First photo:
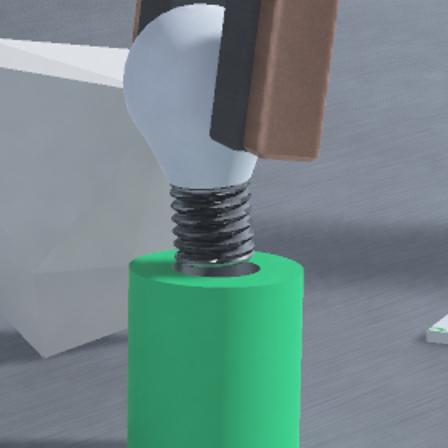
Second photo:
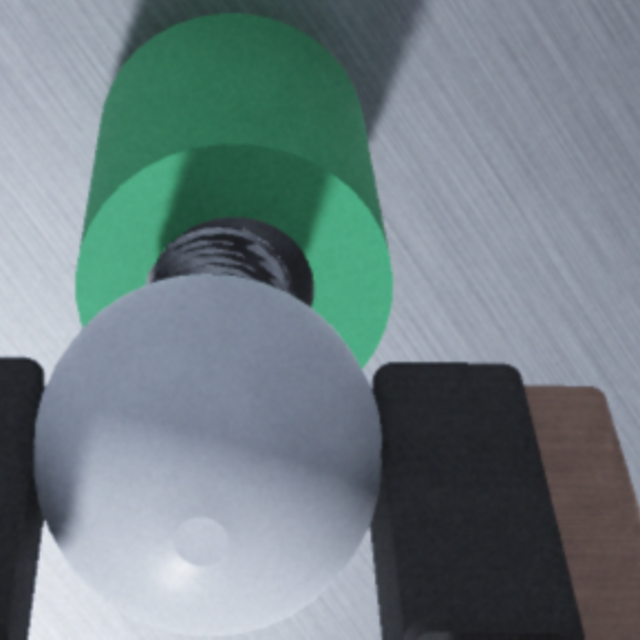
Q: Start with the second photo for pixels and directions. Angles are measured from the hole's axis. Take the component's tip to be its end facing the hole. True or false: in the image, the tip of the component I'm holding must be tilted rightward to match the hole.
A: False
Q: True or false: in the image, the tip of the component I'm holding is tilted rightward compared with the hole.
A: True
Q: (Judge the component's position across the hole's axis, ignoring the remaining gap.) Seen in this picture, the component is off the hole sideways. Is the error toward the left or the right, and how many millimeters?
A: Toward the left, 1 mm
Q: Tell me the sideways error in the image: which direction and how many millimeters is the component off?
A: Left, 1 mm
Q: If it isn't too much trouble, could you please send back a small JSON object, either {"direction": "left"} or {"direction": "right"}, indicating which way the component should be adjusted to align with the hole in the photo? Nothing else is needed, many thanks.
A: {"direction": "right"}
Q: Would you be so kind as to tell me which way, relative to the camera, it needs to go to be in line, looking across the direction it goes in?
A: Away from the camera
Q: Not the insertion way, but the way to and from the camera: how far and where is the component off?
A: 1 mm too close to the camera
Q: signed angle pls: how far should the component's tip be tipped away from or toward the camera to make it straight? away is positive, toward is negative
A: -6°
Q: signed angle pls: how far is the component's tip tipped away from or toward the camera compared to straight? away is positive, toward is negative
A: +6°
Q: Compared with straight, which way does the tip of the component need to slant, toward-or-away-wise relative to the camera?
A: Toward the camera
